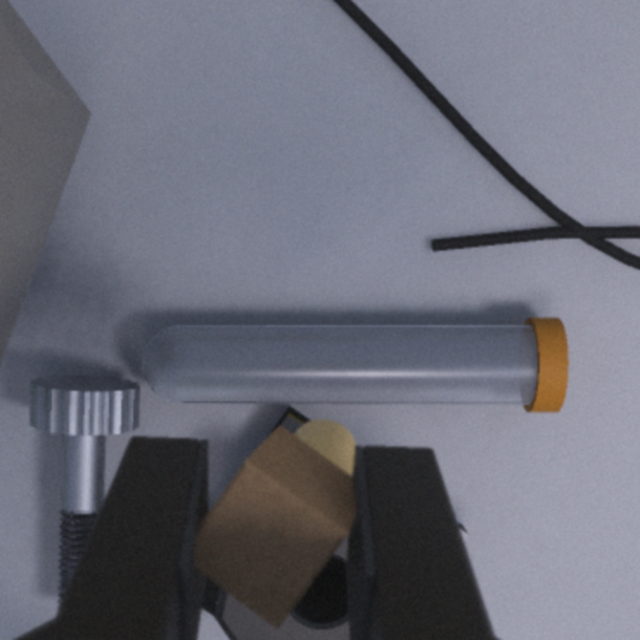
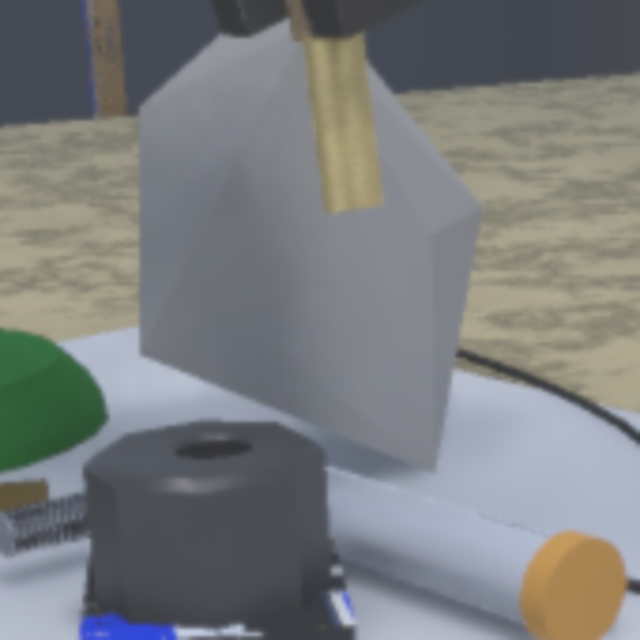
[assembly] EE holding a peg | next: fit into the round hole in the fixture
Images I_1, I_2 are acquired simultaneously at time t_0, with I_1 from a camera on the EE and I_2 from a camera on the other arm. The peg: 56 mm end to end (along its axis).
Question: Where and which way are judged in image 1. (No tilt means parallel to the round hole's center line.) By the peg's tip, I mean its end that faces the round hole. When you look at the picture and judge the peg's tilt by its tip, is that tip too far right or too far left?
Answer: The tip is too far right.

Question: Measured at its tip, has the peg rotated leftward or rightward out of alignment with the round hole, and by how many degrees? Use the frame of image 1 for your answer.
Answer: Rightward, 8.8°

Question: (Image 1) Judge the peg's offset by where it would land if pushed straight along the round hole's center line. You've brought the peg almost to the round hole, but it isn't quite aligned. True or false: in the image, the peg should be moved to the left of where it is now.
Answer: False

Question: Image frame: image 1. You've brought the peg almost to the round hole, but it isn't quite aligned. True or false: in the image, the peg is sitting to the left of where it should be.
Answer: True

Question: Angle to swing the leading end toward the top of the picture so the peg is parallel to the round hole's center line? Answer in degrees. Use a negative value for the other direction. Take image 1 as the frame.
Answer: 1.0

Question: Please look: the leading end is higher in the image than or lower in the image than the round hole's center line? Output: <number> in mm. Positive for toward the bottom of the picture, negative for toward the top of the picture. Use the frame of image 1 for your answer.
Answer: -36
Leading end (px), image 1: [323, 453]
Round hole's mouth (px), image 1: [322, 591]
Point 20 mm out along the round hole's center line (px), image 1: [325, 627]
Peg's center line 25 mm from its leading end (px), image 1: [300, 486]
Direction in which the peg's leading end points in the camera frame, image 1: [0.18, -0.14, 0.97]
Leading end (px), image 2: [354, 208]
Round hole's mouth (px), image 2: [213, 446]
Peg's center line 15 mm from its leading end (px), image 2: [343, 126]
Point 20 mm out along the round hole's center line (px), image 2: [205, 337]
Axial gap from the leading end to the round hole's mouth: 37 mm
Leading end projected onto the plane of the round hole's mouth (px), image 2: [362, 405]
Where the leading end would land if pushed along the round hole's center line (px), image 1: [317, 413]

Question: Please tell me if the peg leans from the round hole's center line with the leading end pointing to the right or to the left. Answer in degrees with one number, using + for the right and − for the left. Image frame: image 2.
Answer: 4.4

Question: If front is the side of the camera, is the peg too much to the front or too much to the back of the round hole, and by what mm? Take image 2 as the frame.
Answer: Too much to the back, 23 mm.
